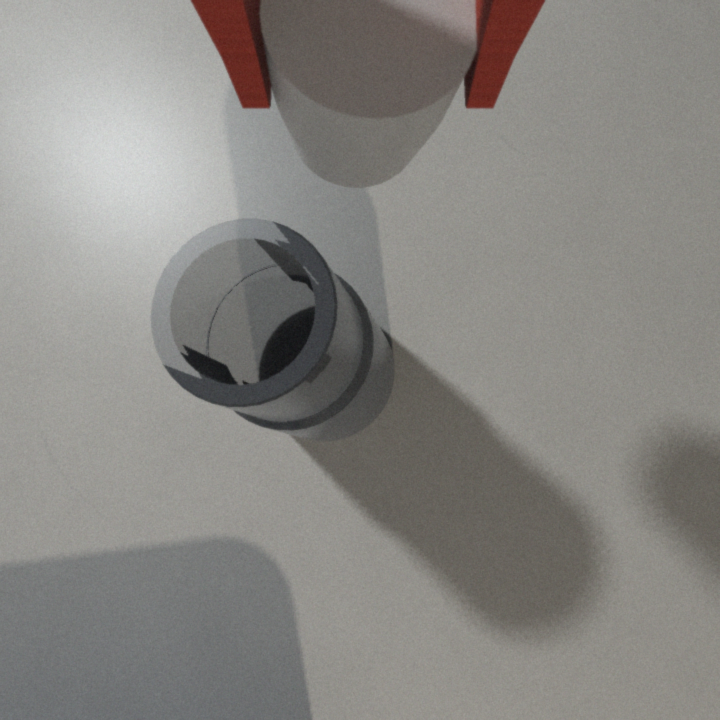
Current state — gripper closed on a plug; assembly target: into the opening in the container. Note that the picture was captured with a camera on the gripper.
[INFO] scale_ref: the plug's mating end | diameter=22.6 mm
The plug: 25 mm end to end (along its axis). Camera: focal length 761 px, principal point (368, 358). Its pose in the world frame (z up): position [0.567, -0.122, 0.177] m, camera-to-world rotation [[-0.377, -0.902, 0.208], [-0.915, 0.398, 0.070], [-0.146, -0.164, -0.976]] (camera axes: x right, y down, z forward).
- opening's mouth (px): (241, 310)
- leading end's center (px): (355, 125)
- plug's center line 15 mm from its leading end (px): (363, 67)
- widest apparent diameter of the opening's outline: 150 px
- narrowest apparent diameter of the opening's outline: 140 px
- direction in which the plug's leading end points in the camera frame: [-0.09, 0.17, 0.98]
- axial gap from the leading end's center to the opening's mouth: 12.7 mm
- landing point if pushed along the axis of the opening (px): (368, 163)
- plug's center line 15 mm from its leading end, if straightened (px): (335, 68)
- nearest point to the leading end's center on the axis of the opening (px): (213, 289)
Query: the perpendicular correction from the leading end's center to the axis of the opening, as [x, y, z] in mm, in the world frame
[-13.6, 27.2, 0.0]
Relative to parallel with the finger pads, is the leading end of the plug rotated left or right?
left
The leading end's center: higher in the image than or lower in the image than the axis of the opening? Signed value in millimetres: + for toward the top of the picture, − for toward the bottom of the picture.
23.0
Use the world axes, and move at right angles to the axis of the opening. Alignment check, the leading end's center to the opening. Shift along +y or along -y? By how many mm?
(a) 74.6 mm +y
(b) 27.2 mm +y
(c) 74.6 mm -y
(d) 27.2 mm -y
b
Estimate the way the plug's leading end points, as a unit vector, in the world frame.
[0.08, 0.21, -0.97]
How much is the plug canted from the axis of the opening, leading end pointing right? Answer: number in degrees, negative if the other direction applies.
-13.3
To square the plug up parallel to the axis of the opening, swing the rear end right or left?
left
